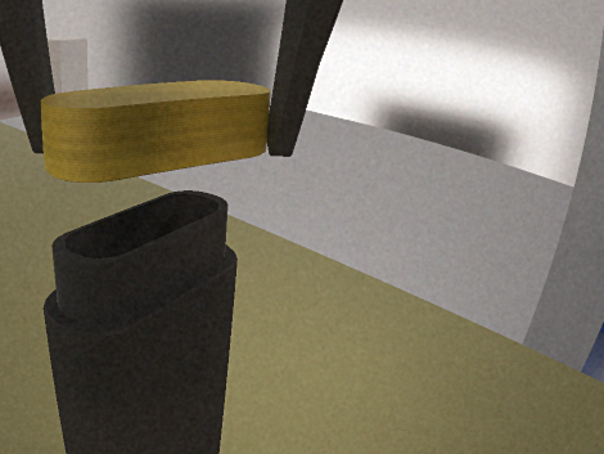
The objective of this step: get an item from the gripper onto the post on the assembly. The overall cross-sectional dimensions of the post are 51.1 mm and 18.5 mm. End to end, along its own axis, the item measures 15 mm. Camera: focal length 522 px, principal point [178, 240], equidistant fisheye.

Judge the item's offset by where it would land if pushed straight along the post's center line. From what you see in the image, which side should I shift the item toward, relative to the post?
The left
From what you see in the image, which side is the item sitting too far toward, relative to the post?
The right
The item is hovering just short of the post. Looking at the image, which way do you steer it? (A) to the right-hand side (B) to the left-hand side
B
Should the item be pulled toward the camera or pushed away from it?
pulled
